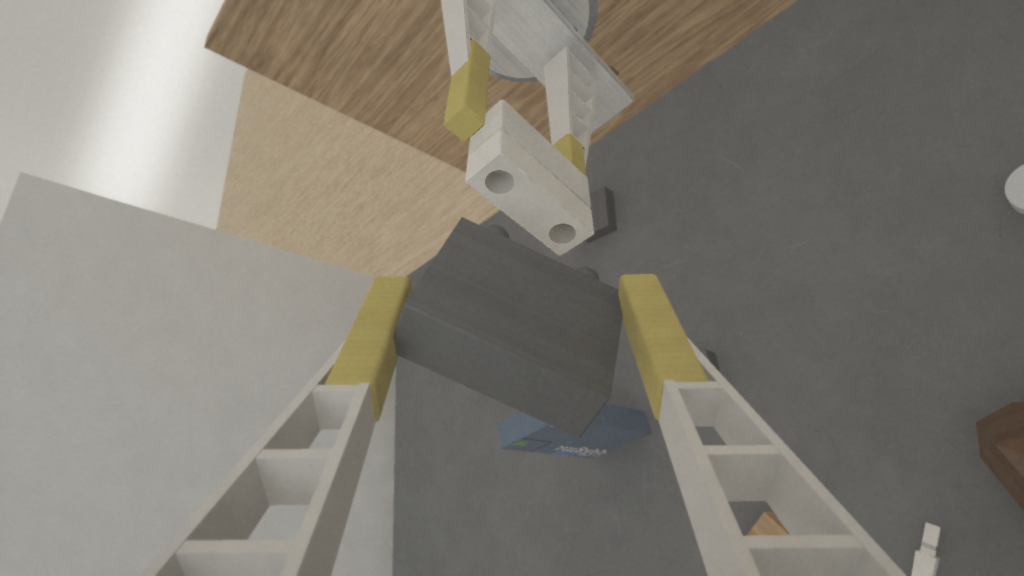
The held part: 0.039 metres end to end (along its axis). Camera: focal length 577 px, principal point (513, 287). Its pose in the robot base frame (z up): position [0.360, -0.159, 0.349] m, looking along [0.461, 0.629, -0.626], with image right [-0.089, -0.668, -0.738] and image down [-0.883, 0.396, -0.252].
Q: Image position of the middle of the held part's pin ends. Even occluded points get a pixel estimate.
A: (541, 256)
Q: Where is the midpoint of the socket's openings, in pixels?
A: (532, 209)
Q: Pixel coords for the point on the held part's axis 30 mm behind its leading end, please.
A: (508, 341)
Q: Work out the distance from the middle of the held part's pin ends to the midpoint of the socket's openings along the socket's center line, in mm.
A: 15.0 mm
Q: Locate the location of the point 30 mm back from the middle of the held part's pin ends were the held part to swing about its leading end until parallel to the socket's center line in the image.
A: (544, 367)
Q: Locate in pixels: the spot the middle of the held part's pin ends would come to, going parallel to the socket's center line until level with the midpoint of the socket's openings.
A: (540, 212)
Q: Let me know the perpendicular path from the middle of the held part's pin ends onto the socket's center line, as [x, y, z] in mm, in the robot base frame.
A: [0.5, 0.6, 2.1]
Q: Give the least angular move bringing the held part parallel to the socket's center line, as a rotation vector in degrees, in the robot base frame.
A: [2, -18, -1]
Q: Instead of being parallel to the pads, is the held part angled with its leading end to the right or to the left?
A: Right
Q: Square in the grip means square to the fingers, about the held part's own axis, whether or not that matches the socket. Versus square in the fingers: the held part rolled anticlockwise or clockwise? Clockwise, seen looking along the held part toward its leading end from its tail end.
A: Clockwise
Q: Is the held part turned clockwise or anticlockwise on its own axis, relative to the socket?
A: Anticlockwise
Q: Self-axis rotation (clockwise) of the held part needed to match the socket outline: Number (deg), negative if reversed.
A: +26
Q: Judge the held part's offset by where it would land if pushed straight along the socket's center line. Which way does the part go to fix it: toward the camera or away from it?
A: Toward the camera, 1.1 mm.
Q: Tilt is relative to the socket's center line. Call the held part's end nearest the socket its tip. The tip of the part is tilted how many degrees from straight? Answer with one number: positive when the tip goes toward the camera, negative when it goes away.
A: -13°
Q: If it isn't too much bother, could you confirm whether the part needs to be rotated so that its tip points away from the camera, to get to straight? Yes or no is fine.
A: No
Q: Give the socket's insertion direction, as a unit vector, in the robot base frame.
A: [0.96, 0.12, -0.25]
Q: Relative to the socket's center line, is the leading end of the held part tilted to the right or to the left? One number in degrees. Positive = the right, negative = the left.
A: +13
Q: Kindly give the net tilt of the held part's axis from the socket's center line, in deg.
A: 18°
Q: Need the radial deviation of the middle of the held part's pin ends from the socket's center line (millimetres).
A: 2.2 mm
